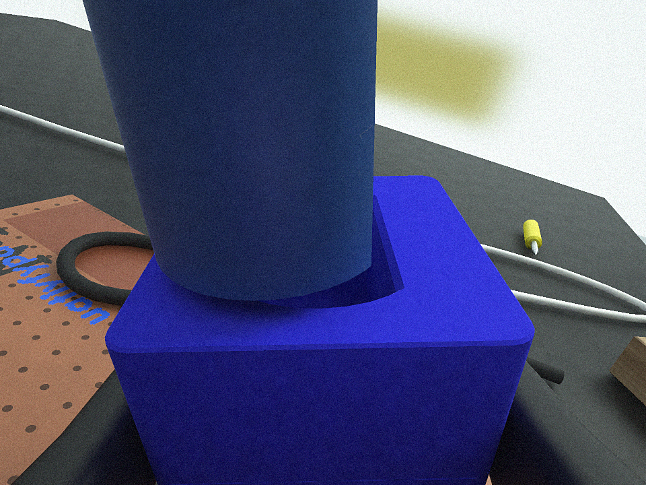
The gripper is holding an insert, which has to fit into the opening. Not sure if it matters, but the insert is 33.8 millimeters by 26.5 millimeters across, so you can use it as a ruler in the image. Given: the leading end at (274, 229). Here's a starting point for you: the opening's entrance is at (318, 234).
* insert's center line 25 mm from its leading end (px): (254, 42)
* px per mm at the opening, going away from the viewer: 3.1
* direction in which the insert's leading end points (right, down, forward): [0.04, 0.86, 0.51]
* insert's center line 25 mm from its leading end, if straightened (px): (259, 42)
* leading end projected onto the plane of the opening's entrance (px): (276, 248)
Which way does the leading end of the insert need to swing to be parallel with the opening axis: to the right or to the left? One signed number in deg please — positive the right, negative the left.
-2
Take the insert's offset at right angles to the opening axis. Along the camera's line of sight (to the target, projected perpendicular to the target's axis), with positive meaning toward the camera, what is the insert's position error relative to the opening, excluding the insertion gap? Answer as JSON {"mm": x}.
{"mm": 4}
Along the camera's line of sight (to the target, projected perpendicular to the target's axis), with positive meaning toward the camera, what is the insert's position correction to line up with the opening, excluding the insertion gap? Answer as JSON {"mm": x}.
{"mm": -4}
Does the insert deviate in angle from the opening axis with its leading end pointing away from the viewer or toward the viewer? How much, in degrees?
0°
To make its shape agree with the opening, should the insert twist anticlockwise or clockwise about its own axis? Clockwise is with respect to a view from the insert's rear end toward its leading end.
clockwise
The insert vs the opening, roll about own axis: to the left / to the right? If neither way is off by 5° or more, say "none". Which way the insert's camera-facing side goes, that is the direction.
right
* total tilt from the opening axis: 2°
